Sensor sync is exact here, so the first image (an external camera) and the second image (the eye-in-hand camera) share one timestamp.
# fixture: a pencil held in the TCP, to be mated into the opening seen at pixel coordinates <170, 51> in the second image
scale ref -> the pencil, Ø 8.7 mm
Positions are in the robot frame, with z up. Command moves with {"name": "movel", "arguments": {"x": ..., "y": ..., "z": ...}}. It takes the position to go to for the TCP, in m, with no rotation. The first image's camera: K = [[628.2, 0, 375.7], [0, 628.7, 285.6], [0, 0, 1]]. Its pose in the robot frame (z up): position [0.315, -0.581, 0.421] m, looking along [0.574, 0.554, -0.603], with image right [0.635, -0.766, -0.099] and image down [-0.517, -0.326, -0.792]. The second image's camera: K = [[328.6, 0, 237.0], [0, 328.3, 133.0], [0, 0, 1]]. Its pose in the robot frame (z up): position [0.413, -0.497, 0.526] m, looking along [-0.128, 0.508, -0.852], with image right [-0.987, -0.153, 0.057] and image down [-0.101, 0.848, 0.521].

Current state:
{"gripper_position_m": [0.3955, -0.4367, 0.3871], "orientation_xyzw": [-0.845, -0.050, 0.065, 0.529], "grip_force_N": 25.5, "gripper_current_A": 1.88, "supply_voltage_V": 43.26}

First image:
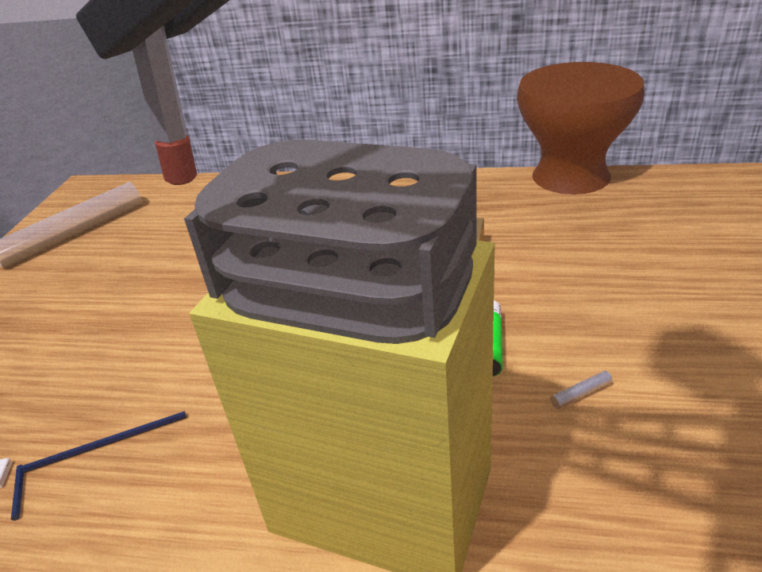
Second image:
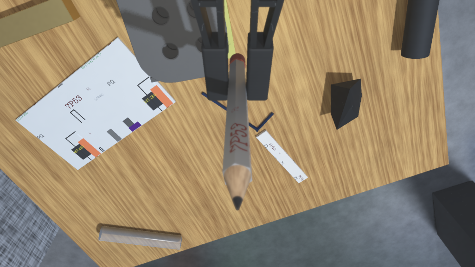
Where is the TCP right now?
[0.3955, -0.4367, 0.3871]

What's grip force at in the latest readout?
25.5 N

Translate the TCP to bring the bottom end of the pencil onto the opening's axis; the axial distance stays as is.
{"name": "movel", "arguments": {"x": 0.4343, "y": -0.4317, "z": 0.3871}}
